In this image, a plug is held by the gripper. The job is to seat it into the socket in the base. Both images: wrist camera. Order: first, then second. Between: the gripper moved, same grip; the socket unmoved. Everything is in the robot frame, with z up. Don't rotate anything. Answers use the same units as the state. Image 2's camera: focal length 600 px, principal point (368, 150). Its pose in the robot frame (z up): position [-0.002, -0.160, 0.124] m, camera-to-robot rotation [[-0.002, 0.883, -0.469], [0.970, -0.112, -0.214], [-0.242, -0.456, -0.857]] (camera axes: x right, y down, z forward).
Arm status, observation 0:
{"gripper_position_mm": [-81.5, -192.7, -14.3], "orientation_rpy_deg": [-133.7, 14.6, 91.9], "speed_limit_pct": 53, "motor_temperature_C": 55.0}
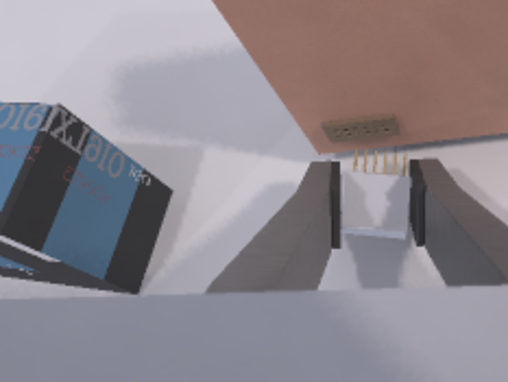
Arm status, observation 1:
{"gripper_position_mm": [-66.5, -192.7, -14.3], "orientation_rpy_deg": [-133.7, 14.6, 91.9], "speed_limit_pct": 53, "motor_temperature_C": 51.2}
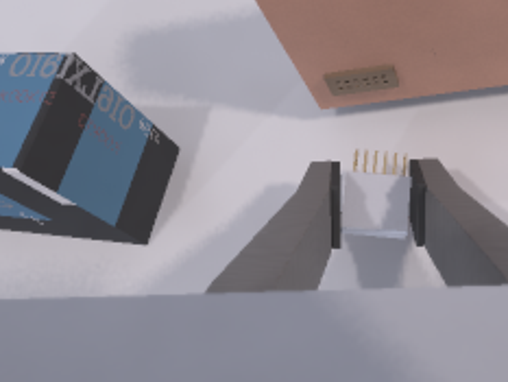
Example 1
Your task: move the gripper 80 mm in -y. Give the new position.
[-66.5, -272.7, -14.3]
